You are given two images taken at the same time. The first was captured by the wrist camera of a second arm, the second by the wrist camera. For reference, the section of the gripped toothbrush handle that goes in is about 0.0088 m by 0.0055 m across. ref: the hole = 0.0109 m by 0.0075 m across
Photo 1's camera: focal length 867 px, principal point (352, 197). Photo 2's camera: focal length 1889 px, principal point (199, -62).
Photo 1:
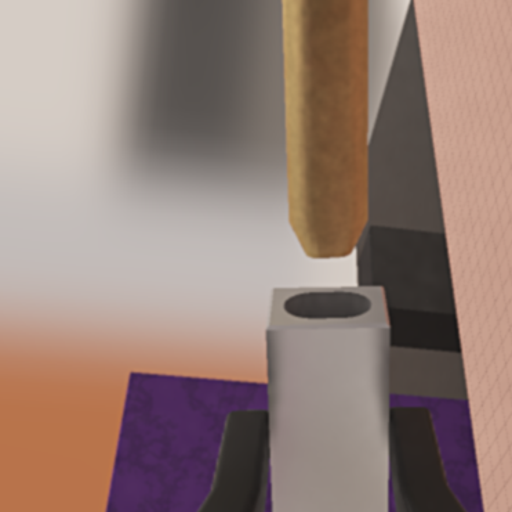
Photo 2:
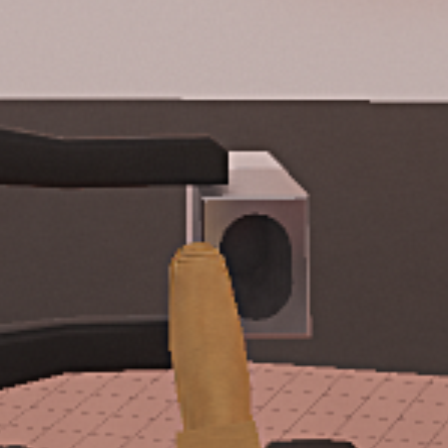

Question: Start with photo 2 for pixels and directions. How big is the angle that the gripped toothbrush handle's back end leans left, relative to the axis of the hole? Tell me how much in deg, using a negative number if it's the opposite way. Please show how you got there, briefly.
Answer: Leading end at (200, 282)
50 mm back along its center line: (211, 379)
If it were straight, that would be at (221, 378)
The difference has a component of 9.3 px left
At about 13.95 px/mm, that's 9.3 / 13.95 = 0.7 mm
Its back end leans asin(0.7 / 50) = 1° that way, so its leading end points right
Answer: 1
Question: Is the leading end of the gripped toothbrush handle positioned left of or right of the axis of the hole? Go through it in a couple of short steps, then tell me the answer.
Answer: Leading end at (200, 282), hole at (255, 267)
Gap along the axis ≈ 9.4 mm
Pushed straight in, it lands at (197, 270)
Its miss has a component of 58.4 px left
Scale that way ≈ 9.7 px/mm
Offset = 58.4 / 9.7 = 6.0 mm
Answer: Left
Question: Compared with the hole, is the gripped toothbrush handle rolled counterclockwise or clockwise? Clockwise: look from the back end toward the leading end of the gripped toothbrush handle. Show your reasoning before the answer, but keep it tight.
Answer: Across its leading end, its midline runs from (183, 285) to (216, 280)
Matched to the hole, that would run from (183, 282) to (216, 282)
So it's rolled about 7° counterclockwise
Answer: Counterclockwise
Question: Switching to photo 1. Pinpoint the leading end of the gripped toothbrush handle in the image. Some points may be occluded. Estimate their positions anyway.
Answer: (328, 252)
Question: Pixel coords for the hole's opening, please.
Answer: (327, 304)
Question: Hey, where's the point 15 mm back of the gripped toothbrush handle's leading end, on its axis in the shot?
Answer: (327, 123)
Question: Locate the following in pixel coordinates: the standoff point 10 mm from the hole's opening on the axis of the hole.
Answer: (326, 228)
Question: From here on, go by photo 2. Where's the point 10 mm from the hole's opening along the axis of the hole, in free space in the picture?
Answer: (261, 280)
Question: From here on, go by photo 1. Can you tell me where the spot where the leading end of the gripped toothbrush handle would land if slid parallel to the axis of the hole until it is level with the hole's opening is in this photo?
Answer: (329, 327)
